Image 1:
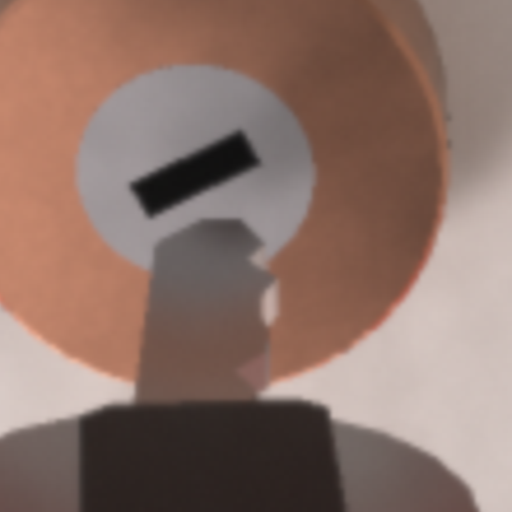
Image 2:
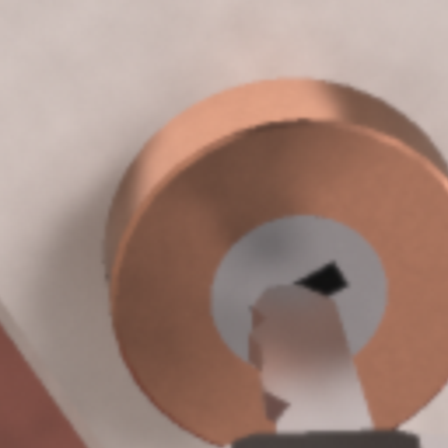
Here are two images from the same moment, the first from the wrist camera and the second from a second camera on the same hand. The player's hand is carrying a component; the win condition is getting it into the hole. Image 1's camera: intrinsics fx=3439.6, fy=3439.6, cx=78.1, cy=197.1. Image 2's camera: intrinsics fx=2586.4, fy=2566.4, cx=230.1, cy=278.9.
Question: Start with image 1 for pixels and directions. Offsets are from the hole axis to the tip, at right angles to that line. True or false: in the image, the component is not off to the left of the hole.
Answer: True
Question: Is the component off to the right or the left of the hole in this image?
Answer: The right
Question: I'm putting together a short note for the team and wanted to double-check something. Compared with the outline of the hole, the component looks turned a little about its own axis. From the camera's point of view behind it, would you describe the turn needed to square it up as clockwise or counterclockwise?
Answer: Counterclockwise
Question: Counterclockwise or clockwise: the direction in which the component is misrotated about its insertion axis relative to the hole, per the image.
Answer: clockwise
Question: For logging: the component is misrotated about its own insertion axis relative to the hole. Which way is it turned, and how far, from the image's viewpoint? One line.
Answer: clockwise 28 degrees
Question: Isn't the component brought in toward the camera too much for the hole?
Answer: No
